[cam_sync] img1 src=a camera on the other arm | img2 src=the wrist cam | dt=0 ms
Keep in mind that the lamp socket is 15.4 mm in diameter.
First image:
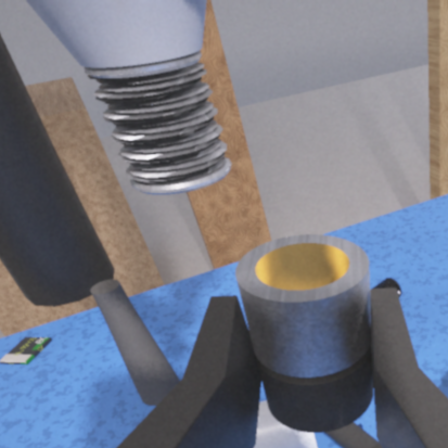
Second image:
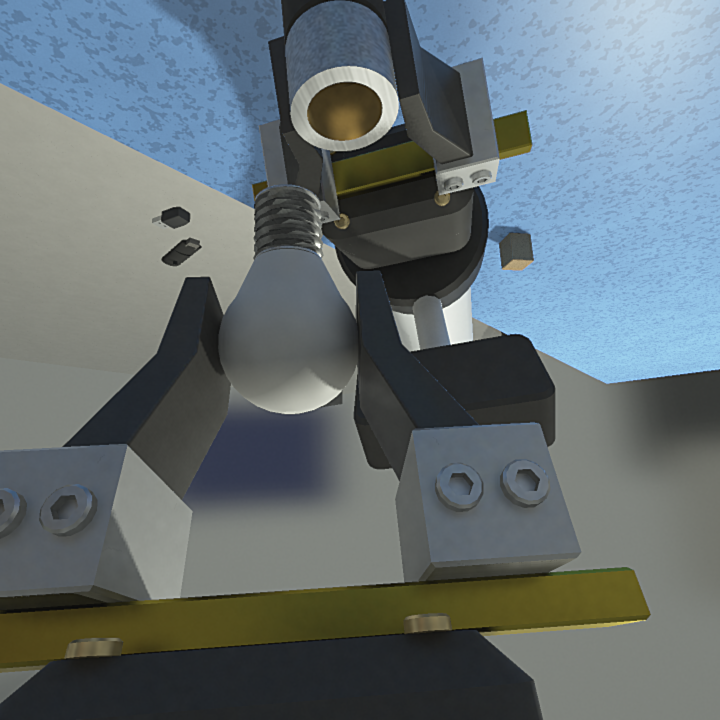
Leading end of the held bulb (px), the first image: (182, 176)
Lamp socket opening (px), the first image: (302, 265)
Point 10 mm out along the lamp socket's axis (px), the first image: (294, 204)
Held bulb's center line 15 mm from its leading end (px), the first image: (138, 44)
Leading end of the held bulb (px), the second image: (287, 203)
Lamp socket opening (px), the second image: (345, 113)
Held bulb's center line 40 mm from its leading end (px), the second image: (291, 394)
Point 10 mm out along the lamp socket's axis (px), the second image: (349, 156)
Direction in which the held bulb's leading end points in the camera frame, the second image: [-0.05, -0.97, 0.22]
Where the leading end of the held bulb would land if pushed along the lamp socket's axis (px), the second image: (282, 139)
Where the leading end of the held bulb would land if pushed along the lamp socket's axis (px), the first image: (211, 275)

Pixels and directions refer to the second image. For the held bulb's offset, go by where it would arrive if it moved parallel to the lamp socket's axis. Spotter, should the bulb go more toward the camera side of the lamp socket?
Yes

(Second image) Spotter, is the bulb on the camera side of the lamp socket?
No

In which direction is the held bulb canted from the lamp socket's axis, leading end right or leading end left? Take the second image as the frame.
Right

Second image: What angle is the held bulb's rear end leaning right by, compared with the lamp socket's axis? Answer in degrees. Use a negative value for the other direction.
-2.9
